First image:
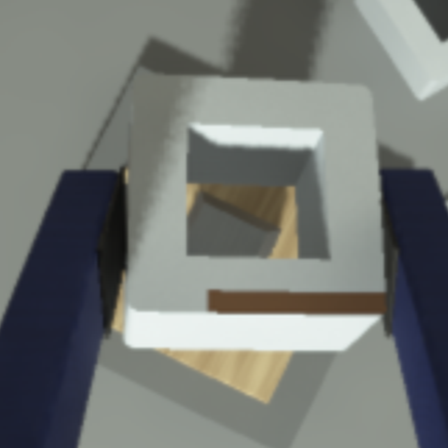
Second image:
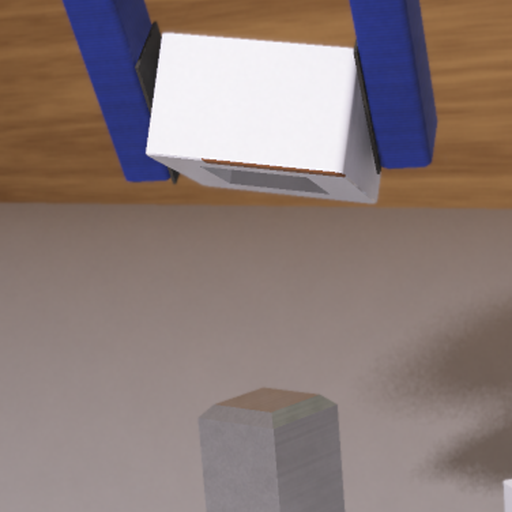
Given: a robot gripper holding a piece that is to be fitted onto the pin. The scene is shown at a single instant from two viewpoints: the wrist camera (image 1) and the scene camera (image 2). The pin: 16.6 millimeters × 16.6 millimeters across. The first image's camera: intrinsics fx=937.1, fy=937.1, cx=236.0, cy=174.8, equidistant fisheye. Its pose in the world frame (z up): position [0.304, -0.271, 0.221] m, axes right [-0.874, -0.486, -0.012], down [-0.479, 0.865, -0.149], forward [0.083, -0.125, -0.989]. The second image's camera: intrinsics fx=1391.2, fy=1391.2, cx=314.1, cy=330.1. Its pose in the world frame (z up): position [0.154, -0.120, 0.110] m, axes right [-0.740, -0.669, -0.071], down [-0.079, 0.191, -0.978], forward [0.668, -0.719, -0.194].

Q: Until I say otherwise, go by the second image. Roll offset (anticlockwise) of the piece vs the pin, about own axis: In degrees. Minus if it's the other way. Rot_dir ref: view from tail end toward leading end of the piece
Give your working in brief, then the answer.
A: Across its leading end, its midline runs from (174, 171) to (361, 190)
Matched to the pin, that would run from (196, 178) to (343, 182)
So it's rolled about 26° anticlockwise
Final answer: +26
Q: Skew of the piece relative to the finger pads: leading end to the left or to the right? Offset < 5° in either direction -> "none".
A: left
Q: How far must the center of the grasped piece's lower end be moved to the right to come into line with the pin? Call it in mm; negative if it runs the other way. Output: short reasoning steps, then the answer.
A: Leading end at (266, 180), pin at (267, 399)
Gap along the axis ≈ 36.5 mm
Pushed straight on, it lands at (283, 401)
Its miss has a component of 16.6 px to the right
Scale that way ≈ 6.04 px/mm
Offset = 16.6 / 6.04 = 2.7 mm
Final answer: -2.7
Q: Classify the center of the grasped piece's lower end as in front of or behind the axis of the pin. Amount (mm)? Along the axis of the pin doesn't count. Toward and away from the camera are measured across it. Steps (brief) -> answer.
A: Leading end at (266, 180), pin at (267, 399)
Gap along the axis ≈ 36.5 mm
Pushed straight on, it lands at (283, 401)
Its miss has a component of 3.5 px toward the viewer
Scale that way ≈ 1.45 px/mm
Offset = 3.5 / 1.45 = 2.4 mm
Final answer: 2.4 mm in front
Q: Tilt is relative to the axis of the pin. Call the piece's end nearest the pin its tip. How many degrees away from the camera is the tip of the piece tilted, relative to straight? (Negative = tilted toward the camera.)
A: -12°
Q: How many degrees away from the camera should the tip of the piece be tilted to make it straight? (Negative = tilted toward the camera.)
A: 12°
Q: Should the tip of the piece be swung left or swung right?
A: It should be swung right.
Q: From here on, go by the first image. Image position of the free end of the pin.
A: (220, 249)
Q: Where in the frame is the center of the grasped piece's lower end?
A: (236, 241)
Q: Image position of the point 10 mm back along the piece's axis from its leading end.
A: (247, 216)
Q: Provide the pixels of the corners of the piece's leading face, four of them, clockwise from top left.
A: (128, 136), (338, 145), (350, 350), (123, 347)
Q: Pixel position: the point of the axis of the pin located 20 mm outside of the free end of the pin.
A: (217, 240)
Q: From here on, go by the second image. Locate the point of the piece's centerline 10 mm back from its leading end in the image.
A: (275, 118)
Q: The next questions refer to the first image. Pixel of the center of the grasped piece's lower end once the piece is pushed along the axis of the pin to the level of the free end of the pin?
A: (239, 257)
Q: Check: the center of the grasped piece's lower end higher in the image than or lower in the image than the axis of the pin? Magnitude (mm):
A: 1.6 mm lower
